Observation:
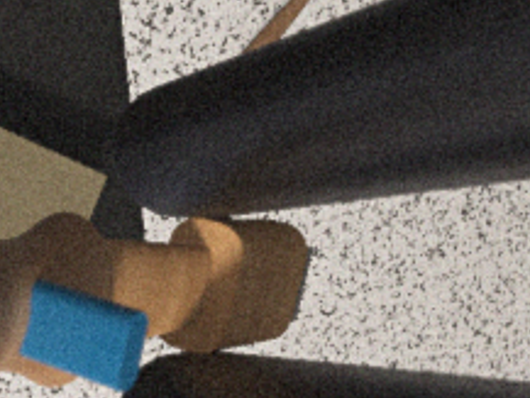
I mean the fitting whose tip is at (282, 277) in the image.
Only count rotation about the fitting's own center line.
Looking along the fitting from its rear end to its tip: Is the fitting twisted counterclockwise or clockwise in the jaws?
Clockwise

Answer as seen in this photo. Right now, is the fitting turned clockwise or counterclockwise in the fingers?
Clockwise

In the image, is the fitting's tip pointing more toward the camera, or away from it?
Away

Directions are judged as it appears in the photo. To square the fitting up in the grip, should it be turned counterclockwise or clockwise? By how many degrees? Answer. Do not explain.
Counterclockwise, 16 degrees

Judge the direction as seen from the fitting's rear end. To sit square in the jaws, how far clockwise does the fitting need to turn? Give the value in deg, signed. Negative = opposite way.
-16
